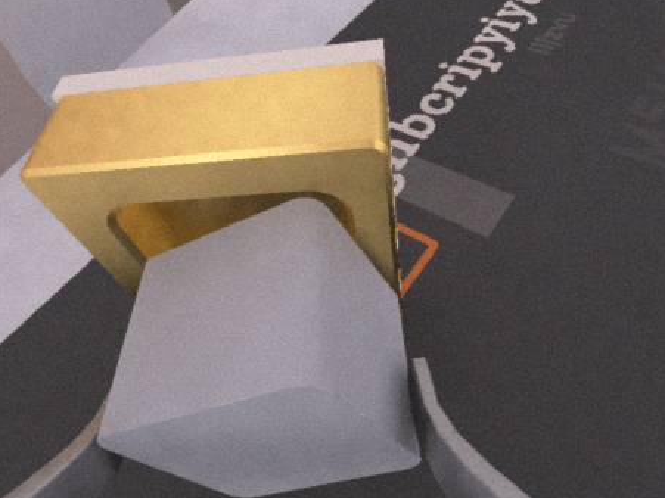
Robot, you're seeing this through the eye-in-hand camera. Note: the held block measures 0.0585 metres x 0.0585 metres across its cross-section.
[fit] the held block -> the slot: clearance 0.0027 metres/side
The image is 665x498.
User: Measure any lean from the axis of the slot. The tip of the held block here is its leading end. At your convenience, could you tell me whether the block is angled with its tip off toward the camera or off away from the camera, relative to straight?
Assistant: Away
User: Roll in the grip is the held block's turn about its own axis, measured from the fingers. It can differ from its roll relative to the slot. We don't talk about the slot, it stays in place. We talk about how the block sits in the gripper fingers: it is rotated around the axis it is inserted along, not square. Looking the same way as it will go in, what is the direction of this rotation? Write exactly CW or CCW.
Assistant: CCW
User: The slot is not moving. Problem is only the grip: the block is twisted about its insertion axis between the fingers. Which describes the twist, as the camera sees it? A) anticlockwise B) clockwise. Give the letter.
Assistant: A
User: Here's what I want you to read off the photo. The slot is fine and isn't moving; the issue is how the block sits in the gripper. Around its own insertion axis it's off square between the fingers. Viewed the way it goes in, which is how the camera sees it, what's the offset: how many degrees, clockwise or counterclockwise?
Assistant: 26 degrees counterclockwise
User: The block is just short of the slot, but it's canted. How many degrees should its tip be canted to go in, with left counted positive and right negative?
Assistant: -2°
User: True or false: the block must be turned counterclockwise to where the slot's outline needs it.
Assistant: False
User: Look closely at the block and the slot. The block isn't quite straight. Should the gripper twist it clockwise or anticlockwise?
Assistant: clockwise
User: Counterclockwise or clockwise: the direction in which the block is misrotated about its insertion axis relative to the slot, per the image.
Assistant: counterclockwise
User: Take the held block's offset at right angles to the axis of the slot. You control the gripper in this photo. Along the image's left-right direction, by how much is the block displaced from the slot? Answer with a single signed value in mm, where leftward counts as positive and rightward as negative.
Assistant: -8.7 mm
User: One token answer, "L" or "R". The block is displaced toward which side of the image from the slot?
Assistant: R
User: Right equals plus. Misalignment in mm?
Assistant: 8.7 mm
